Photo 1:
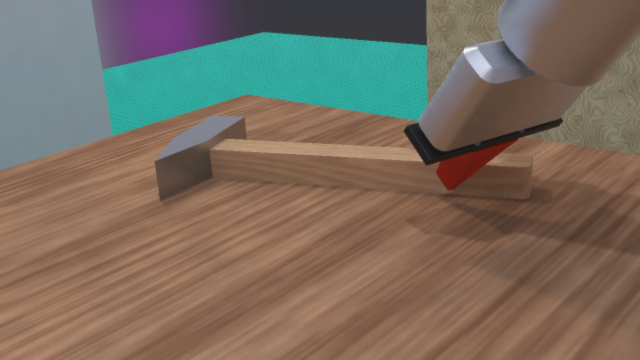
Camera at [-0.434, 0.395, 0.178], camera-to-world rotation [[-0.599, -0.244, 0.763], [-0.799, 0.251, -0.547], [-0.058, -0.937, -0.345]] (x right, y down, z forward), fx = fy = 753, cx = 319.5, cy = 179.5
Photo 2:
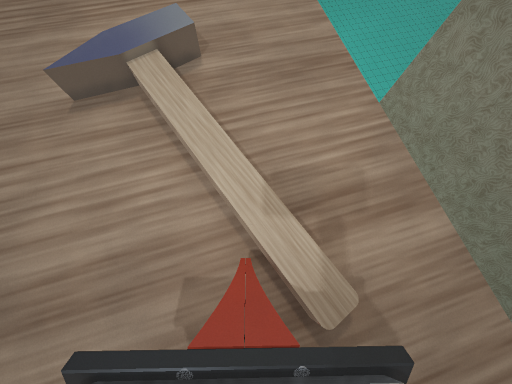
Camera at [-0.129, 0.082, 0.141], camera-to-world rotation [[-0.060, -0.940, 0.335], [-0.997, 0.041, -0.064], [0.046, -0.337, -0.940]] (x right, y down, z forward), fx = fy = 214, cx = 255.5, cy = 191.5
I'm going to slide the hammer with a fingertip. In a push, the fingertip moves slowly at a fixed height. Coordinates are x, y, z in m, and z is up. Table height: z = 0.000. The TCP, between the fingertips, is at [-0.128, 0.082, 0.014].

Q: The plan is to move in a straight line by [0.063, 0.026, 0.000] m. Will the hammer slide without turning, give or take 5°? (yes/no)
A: yes

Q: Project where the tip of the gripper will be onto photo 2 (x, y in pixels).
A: [201, 168]

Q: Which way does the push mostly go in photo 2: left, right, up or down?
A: up
